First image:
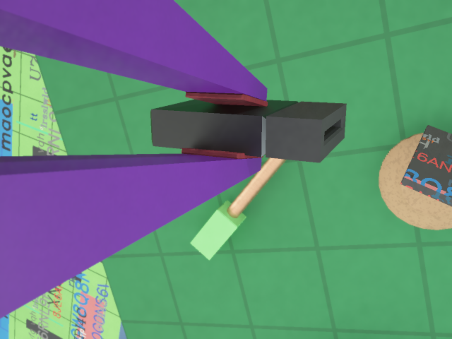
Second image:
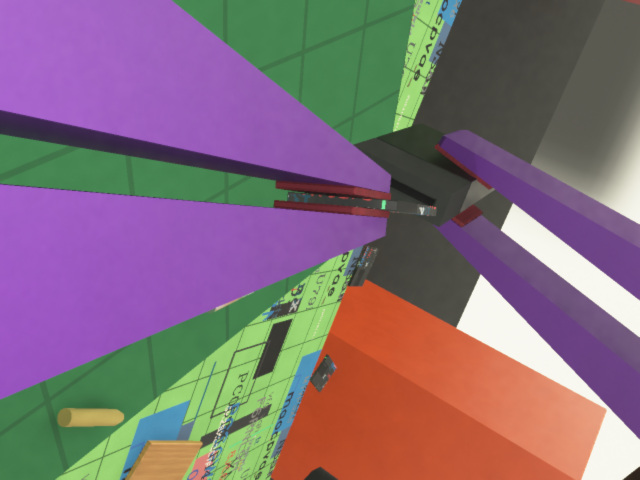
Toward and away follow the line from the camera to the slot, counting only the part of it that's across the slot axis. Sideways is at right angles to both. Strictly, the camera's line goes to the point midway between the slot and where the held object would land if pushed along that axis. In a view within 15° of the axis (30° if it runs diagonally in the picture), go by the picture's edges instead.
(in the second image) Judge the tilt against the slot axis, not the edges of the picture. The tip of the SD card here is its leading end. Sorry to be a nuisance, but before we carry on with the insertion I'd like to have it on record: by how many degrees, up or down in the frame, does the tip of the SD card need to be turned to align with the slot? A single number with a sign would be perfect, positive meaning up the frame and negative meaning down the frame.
+11°

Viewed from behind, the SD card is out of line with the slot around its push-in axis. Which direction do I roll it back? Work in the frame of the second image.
Clockwise

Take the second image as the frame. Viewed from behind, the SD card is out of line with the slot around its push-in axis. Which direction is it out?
Counterclockwise

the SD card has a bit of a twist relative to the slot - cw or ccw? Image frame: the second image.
ccw

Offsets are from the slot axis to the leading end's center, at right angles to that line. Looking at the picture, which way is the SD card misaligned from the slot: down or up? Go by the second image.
Down

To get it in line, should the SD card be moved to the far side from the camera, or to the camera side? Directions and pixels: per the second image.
To the far side from the camera, 7.1 mm.

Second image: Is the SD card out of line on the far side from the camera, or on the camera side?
On the camera side, 7.1 mm.

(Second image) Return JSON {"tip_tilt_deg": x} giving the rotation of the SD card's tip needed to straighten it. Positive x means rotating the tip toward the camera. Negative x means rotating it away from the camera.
{"tip_tilt_deg": 16}
